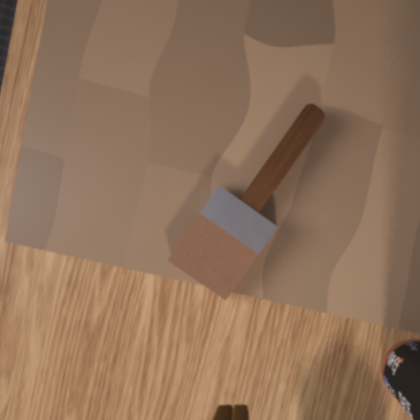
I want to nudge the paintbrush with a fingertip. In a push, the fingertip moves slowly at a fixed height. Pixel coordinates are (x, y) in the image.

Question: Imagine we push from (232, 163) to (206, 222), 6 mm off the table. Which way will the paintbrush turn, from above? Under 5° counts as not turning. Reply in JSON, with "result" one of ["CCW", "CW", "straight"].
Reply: {"result": "CCW"}
